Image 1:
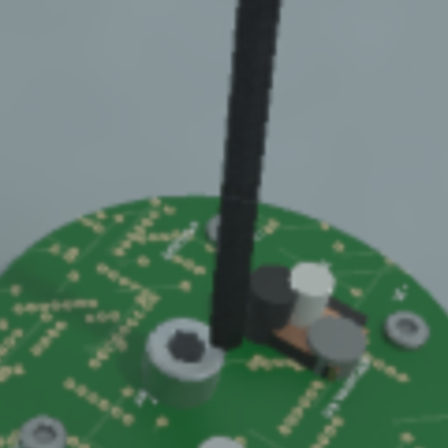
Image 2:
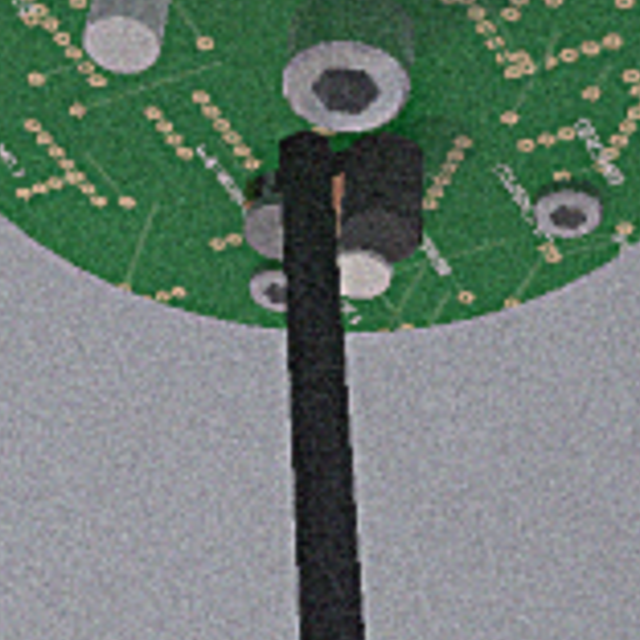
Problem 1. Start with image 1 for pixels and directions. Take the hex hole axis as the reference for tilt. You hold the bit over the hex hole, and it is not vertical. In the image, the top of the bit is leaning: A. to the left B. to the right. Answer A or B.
A
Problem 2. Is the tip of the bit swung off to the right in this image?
Yes.
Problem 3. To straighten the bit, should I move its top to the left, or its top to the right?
Top to the right
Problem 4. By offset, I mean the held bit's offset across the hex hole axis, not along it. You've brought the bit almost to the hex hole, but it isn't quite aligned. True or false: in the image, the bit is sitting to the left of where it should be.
False
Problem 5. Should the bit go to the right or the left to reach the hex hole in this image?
The left
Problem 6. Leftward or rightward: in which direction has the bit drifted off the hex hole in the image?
Rightward
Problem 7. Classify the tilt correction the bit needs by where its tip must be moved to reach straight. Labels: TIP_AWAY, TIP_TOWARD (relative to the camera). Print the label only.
TIP_AWAY
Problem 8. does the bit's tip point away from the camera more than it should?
no
